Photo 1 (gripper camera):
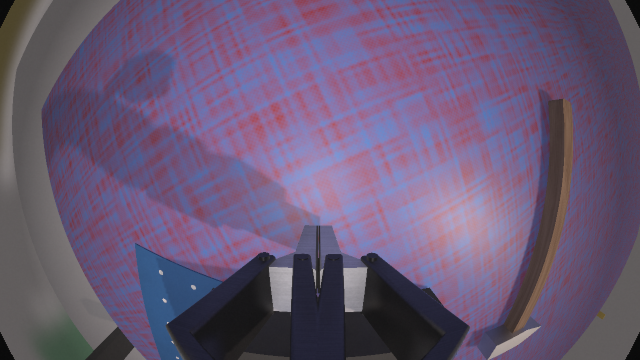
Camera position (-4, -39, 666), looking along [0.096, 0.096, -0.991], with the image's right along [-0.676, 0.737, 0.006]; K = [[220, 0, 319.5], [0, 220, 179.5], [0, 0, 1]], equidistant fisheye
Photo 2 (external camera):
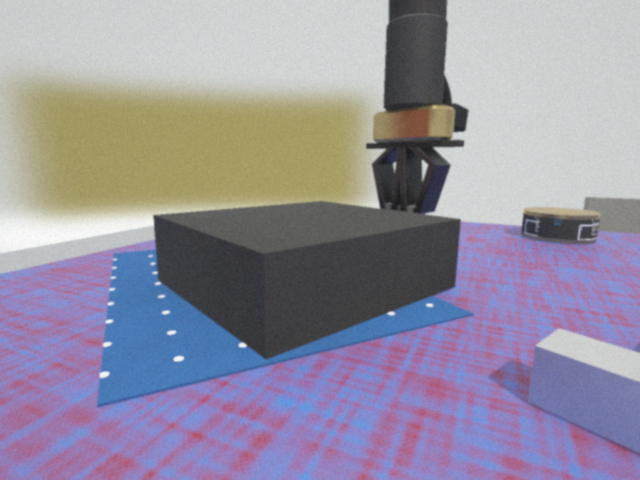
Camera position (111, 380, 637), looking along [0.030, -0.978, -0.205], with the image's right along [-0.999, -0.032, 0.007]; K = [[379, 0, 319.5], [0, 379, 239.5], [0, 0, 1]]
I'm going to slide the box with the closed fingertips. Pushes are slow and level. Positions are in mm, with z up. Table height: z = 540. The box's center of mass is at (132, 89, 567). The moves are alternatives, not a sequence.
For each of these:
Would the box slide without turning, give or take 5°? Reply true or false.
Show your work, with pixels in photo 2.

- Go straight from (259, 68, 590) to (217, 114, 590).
Center of mass: (304, 251)
Path: (156, 217) to (184, 227)
Looking along the push, its line passes 80 mm right of the center of mass.
Pushing on the right turns it counterclockwise.
Answer: false

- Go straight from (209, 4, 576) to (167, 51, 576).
Center of mass: (304, 251)
Path: (234, 222) to (268, 231)
The line of the push goes through the center of mass.
That leaves almost no lever to turn it.
Answer: true

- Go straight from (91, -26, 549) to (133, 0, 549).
Center of mass: (304, 251)
Path: (349, 243) to (309, 248)
Looking along the push, its line passes 76 mm right of the center of mass.
Pushing on the right turns it counterclockwise.
Answer: false

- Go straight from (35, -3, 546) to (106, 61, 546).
Center of mass: (304, 251)
Path: (404, 251) to (336, 267)
Looking along the push, its line passes 3 mm right of the center of mass.
That leaves almost no lever to turn it.
Answer: true

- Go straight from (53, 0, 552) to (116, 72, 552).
Center of mass: (304, 251)
Path: (388, 246) to (325, 264)
Looking along the push, its line passes 1 mm left of the center of mass.
That leaves almost no lever to turn it.
Answer: true

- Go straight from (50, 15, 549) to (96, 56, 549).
Center of mass: (304, 251)
Path: (393, 252) to (348, 263)
The line of the push goes through the center of mass.
That leaves almost no lever to turn it.
Answer: true
